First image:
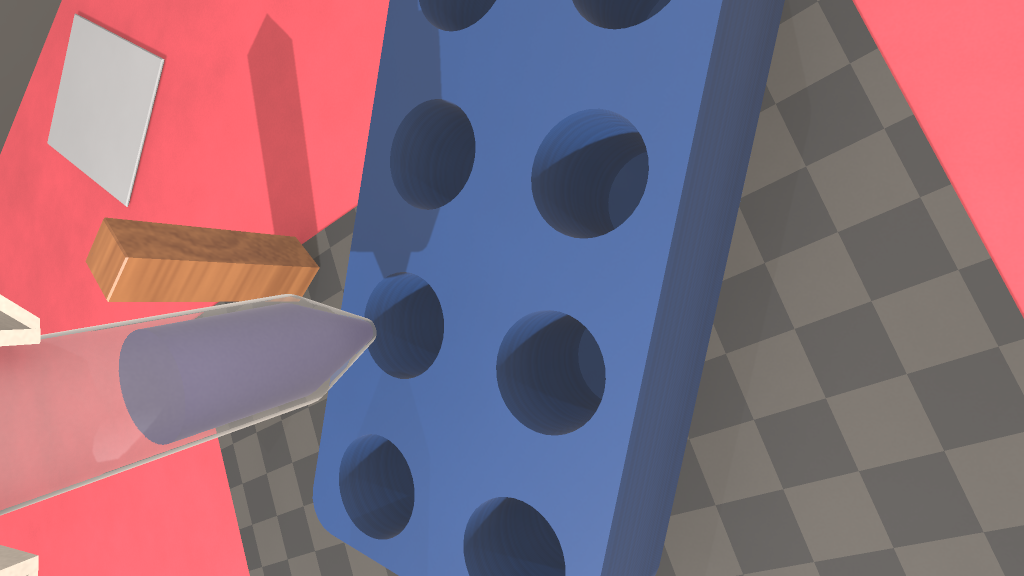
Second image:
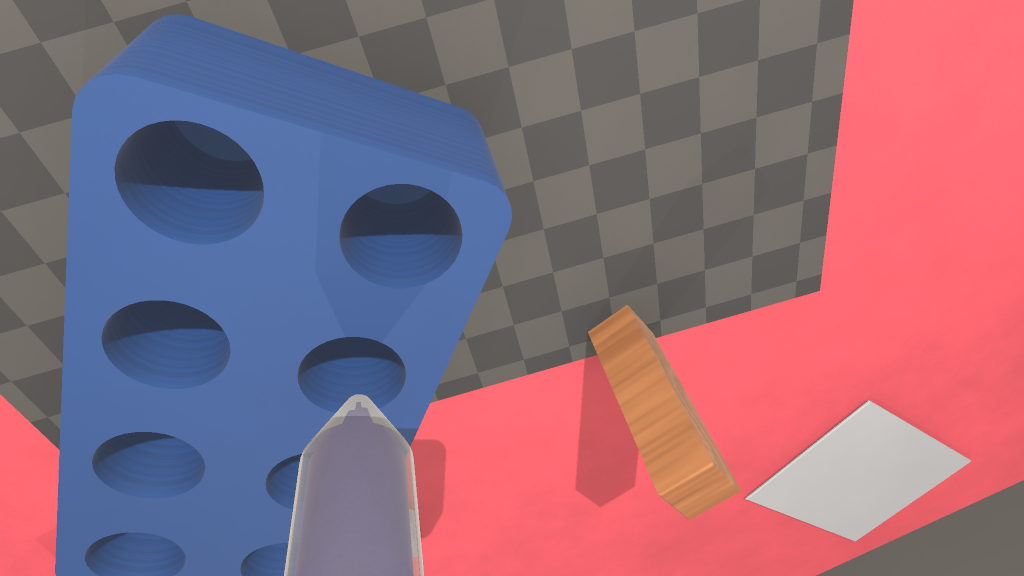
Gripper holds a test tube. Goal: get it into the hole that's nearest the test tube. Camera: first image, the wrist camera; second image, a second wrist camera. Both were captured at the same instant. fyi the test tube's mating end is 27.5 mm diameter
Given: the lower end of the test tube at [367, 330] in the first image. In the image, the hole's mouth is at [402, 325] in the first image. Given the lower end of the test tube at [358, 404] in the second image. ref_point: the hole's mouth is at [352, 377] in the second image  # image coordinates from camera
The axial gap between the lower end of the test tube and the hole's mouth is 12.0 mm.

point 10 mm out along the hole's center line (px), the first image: [377, 326]
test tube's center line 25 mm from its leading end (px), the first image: [293, 349]
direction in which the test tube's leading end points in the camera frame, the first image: [0.53, -0.14, 0.84]
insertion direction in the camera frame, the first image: [0.54, 0.01, 0.84]
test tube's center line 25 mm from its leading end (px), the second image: [357, 466]
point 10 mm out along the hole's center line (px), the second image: [352, 401]
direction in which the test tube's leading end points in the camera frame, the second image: [-0.19, -0.46, 0.87]
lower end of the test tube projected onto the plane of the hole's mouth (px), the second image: [359, 374]
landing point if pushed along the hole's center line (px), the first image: [397, 329]
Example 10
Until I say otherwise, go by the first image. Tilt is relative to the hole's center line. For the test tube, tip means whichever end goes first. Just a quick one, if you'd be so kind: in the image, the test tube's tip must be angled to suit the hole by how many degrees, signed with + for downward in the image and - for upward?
+8°
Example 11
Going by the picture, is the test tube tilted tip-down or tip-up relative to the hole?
tip-up
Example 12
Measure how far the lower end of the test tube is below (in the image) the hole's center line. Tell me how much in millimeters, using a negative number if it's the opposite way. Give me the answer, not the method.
1.0
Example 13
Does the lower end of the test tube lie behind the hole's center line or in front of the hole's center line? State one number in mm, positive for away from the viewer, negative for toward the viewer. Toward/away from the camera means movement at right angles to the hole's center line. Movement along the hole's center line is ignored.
2.0
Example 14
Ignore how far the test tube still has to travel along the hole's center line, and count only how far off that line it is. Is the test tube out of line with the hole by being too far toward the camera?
No
